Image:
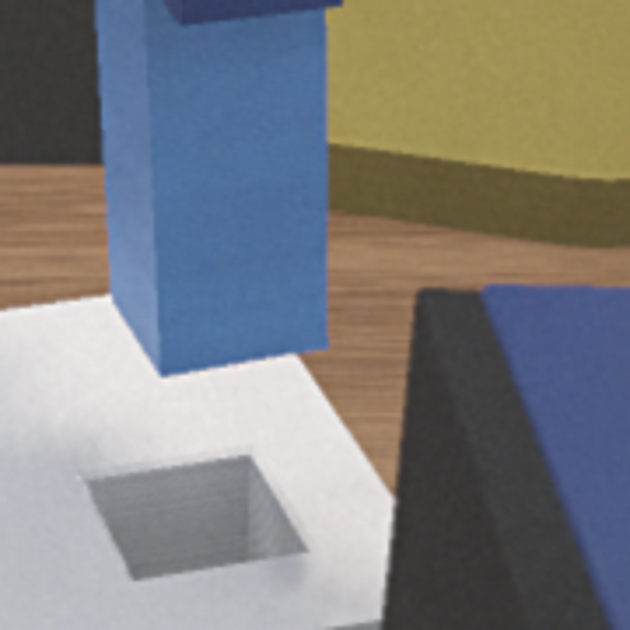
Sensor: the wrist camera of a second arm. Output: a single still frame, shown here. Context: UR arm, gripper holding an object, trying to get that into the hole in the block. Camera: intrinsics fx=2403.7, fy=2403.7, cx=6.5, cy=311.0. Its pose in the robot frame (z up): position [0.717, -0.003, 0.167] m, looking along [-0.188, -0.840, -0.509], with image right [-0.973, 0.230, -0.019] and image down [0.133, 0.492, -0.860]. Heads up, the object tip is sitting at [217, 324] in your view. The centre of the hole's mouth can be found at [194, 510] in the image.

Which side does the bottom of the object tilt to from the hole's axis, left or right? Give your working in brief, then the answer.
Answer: Bottom at [217, 324]
30 mm back along its center line: [209, 71]
If it were straight, that would be at [224, 76]
The difference has a component of 14.9 px left
At about 9.64 px/mm, that's 14.9 / 9.64 = 1.5 mm
Its upper end leans asin(1.5 / 30) = 3° that way, so its bottom points right
Answer: Right

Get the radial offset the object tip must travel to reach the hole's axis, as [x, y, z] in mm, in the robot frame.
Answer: [3.0, 2.9, 0.0]

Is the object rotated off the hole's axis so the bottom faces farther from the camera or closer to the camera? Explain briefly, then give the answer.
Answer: Bottom at [217, 324]
30 mm back along its center line: [209, 71]
If it were straight, that would be at [224, 76]
The difference has a component of 5.7 px farther from the camera
At about 4.07 px/mm, that's 5.7 / 4.07 = 1.4 mm
Its upper end leans asin(1.4 / 30) = 3° that way, so its bottom points closer to the camera
Answer: Closer

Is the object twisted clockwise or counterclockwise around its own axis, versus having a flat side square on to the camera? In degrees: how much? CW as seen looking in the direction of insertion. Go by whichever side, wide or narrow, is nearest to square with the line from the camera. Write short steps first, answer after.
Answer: Across its bottom, its midline runs from [135, 339] to [298, 310]
Square to the camera, that would run from [131, 327] to [303, 322]
So it's rolled about 17° counterclockwise
Answer: Counterclockwise, 17 degrees

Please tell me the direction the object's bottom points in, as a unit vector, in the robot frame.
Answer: [-0.03, 0.06, -1.00]

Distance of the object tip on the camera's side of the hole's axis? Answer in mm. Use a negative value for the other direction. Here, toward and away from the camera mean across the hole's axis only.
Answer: -3.7

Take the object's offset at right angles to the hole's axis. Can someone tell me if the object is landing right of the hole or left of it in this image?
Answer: It's landing right of it.

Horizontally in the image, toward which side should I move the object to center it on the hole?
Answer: The left.
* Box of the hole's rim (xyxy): [84, 448, 310, 576]
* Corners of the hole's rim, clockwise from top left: [84, 474], [250, 448], [310, 547], [134, 576]
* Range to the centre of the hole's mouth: 27.5 cm
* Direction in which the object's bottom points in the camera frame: [0.07, 0.88, 0.46]
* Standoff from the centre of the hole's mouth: 22.5 mm
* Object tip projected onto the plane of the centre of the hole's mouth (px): [212, 492]
